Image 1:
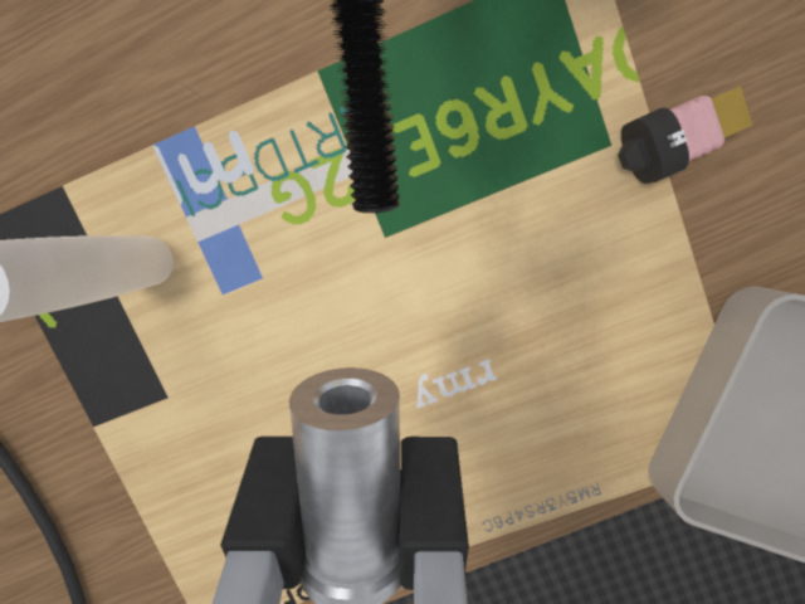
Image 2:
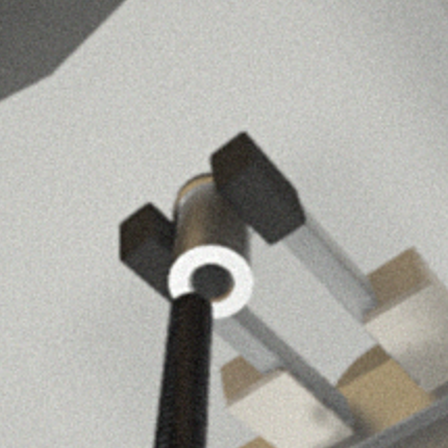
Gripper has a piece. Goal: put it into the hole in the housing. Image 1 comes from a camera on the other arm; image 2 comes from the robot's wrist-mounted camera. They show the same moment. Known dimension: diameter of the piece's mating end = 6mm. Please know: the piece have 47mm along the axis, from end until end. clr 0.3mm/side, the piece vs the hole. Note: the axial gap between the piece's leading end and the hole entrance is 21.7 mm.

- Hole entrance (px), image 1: (345, 395)
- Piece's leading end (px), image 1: (376, 207)
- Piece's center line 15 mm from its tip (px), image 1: (363, 69)
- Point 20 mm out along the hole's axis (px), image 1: (336, 237)
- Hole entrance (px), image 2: (211, 283)
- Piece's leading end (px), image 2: (191, 308)
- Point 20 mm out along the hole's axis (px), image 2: (207, 354)
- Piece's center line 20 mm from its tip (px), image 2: (182, 416)
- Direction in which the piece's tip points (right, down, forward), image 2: [0.02, -0.61, 0.79]
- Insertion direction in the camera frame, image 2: [0.02, -0.52, 0.85]
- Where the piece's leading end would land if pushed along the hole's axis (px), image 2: (198, 235)
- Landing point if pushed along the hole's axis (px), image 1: (379, 363)

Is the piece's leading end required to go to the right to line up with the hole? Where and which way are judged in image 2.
Yes

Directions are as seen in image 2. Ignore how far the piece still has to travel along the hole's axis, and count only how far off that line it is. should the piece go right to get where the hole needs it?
yes

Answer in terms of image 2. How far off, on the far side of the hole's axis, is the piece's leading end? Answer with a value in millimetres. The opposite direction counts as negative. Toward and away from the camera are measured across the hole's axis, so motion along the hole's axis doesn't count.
-8.5

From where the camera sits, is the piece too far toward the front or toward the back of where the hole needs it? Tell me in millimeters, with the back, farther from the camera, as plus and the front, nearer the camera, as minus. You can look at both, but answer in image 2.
-8.5 mm

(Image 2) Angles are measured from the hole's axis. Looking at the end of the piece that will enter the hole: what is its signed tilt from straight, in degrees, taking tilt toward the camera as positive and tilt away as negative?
6°

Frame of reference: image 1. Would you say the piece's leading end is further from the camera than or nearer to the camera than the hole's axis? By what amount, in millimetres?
Further, 7.5 mm
